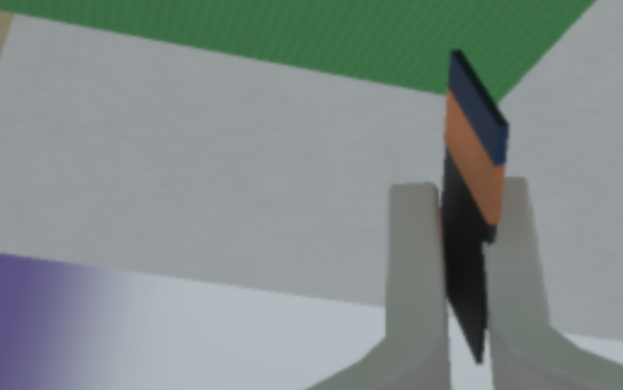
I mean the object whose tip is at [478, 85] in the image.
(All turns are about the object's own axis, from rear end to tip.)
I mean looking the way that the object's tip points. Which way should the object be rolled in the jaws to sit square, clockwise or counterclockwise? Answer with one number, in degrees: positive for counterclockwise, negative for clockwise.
17
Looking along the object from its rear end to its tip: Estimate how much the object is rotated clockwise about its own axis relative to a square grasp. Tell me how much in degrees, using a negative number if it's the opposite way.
17
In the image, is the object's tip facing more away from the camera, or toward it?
toward
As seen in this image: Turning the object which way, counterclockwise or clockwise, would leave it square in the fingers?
clockwise
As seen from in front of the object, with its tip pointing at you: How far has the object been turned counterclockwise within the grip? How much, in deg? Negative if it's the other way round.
17
